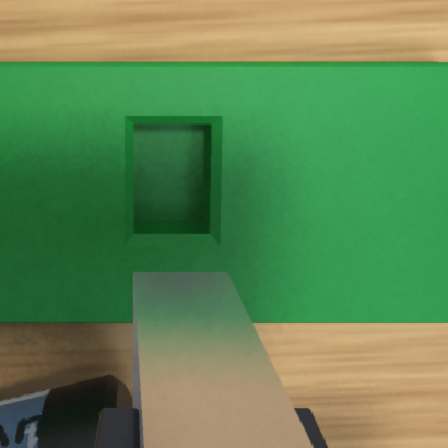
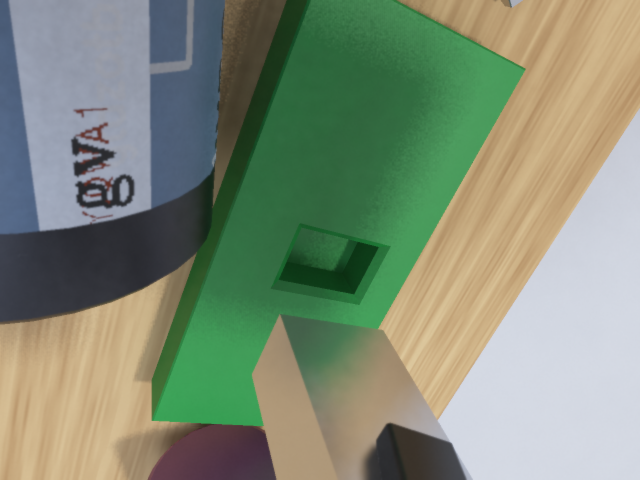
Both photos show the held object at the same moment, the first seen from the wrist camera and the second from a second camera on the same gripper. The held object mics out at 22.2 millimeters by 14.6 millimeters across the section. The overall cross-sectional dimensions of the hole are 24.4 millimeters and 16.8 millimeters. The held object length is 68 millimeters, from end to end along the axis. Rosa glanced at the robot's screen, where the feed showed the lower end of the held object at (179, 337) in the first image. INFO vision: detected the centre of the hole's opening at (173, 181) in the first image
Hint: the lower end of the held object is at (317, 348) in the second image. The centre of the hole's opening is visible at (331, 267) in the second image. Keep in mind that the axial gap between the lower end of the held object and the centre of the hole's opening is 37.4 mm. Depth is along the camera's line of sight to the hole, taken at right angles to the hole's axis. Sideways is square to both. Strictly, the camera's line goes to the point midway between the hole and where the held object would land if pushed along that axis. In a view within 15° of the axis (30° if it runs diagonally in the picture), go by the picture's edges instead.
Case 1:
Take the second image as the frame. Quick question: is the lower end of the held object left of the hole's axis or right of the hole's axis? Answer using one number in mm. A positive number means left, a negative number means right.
+10.9
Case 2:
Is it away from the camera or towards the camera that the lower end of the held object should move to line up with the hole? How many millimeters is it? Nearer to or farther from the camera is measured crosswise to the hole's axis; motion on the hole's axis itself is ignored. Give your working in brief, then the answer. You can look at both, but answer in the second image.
The second image: tip at (317, 348), hole at (331, 267)
The first image: tip at (179, 337), hole at (173, 181)
Let g be the gap along the axis, d the offset away from the second image's camera, and s the offset to the right in the second image
s ≈ -10.9 mm
In the second image it looks 12.4 mm out along the axis: 0.63 g + 0.78 d + 0.05 s = 12.4
In the first image it looks -8.2 mm across the axis (right is positive): 0.92 d - 0.38 s = -8.2
Solving: g = 37.2 mm, d = -13.4 mm
=> away, 13.4 mm
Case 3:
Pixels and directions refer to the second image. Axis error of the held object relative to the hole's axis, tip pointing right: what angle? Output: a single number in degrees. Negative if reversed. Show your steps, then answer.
Tip at (317, 348)
20 mm back along its center line: (353, 434)
If it were straight, that would be at (352, 434)
The difference has a component of 0.5 px right
At about 6.3 px/mm, that's 0.5 / 6.3 = 0.1 mm
Its back end leans asin(0.1 / 20) = 0° that way
=> 0
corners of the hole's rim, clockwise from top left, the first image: (134, 125), (213, 125), (211, 236), (133, 236)
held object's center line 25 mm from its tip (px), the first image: (198, 432)
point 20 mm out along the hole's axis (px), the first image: (182, 204)
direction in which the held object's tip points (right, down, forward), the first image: [0.00, -0.11, 0.99]
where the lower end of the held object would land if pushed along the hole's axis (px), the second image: (276, 248)
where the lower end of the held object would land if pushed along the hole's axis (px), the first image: (163, 258)
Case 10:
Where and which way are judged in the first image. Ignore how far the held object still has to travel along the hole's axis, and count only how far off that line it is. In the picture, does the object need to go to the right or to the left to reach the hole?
It needs to go to the right.
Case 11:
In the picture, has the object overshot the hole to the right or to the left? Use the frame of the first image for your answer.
It has overshot to the left.
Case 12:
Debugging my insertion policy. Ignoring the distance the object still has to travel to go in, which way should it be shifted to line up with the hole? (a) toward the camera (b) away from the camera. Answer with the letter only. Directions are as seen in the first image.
a
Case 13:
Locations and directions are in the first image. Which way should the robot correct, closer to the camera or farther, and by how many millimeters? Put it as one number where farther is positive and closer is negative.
-16.0 mm
